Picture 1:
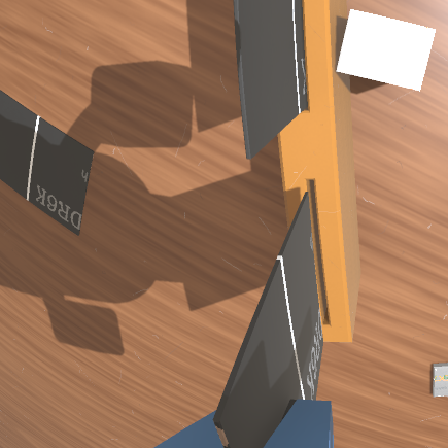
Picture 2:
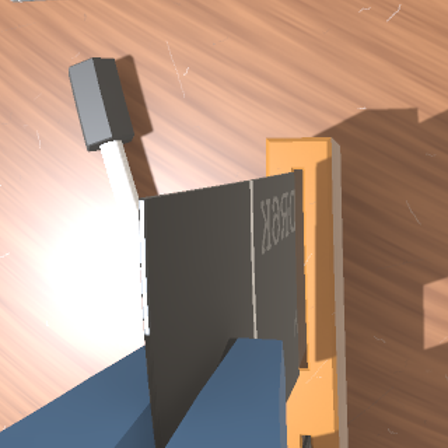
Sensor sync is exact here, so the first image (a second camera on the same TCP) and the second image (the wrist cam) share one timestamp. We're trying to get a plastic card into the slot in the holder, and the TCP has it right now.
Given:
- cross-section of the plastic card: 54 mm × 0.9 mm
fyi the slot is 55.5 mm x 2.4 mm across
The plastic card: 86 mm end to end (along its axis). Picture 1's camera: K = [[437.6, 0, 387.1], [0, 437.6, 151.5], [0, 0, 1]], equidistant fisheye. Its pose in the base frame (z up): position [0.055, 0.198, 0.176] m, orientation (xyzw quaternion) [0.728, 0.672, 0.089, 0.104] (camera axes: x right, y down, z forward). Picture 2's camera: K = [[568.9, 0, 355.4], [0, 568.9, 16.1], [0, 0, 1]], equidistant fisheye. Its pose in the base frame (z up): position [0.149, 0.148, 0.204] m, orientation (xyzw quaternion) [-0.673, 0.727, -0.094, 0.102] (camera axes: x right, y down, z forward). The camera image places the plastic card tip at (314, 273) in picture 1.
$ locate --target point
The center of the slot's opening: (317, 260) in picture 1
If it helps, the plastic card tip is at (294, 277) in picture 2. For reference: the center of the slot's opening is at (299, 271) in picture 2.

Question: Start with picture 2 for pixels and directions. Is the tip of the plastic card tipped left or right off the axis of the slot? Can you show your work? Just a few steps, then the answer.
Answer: Tip at (294, 277)
50 mm back along its center line: (241, 339)
If it were straight, that would be at (256, 328)
The difference has a component of 15.5 px left
At about 5.94 px/mm, that's 15.5 / 5.94 = 2.6 mm
Its back end leans asin(2.6 / 50) = 3° that way, so its tip points right
So: right
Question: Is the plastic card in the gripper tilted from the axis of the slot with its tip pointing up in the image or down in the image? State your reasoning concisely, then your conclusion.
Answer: Tip at (294, 277)
50 mm back along its center line: (241, 339)
If it were straight, that would be at (256, 328)
The difference has a component of 12.1 px down in the image
At about 5.55 px/mm, that's 12.1 / 5.55 = 2.2 mm
Its back end leans asin(2.2 / 50) = 3° that way, so its tip points up in the image
So: up
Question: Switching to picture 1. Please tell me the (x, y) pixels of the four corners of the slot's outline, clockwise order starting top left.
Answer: (305, 180), (313, 180), (329, 326), (322, 326)
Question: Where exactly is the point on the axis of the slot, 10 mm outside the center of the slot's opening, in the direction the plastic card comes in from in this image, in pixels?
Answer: (312, 275)
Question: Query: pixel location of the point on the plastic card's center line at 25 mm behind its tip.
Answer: (304, 319)
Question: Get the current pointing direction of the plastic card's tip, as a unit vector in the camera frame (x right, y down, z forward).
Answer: [-0.04, -0.23, 0.97]
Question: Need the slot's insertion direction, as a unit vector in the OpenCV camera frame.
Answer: [0.01, -0.27, 0.96]
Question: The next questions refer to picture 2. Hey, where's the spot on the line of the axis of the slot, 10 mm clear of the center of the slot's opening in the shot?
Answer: (295, 278)
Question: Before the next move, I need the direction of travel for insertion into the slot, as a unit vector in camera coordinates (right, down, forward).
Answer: [0.02, 0.27, 0.96]
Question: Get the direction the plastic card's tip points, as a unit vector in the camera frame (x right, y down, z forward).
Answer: [0.07, 0.23, 0.97]
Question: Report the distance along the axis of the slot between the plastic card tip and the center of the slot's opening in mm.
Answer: 8.6 mm
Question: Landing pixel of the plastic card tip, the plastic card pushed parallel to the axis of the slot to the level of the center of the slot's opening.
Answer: (298, 272)
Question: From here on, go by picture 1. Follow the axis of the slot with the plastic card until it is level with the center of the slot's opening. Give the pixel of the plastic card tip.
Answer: (318, 260)
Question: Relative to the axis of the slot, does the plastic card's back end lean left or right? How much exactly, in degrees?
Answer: 2° right
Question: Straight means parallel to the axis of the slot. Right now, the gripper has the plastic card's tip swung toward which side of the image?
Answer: Left
